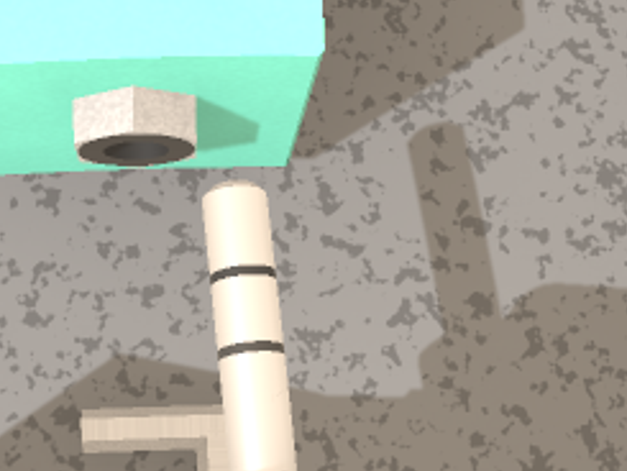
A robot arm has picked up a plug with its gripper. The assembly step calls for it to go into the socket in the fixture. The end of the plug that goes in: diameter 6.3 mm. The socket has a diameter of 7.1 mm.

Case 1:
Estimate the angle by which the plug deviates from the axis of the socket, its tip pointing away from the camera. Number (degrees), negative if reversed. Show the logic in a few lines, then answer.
If it were straight, the plug would be seen about 76° from end-on
It's seen about 70° from end-on
Its tail end leans 76 - 70 = 6° towards the camera, so its tip points away from the camera
Answer: +6
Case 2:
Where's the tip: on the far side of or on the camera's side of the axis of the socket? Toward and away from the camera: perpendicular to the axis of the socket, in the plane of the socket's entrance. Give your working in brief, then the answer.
Tip at (233,188), socket at (136,150)
Gap along the axis ≈ 6.9 mm
Pushed straight in, it lands at (231,122)
Its miss has a component of 26.2 px towards the camera
Scale that way ≈ 2.75 px/mm
Offset = 26.2 / 2.75 = 9.5 mm
Answer: Camera's side
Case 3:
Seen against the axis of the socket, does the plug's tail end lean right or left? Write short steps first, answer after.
Tip at (233,188)
20 mm back along its center line: (254,384)
If it were straight, that would be at (238,388)
The difference has a component of 15.1 px right
At about 10.43 px/mm, that's 15.1 / 10.43 = 1.4 mm
Its tail end leans asin(1.4 / 20) = 4° that way, so its tip points left
Answer: Right
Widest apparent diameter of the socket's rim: 67 px
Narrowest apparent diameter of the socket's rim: 18 px
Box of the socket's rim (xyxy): [102, 141, 169, 159]
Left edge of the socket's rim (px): (102,151)
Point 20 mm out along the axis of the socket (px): (139,333)
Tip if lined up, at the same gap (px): (137,212)
